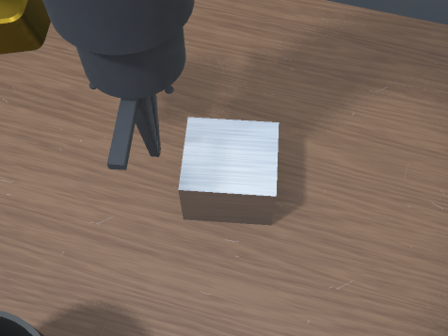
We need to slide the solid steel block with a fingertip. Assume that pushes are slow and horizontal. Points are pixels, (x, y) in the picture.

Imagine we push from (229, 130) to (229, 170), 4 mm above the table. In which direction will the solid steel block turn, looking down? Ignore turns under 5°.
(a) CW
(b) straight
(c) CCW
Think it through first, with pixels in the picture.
In the picture, it goes mostly down.
The center of mass is at (230, 171). Projected to the push's height, it's at (230, 184).
The push's line passes through the center of mass.
Pushing down, through the center of mass, slides it with almost no turn.
Answer: b
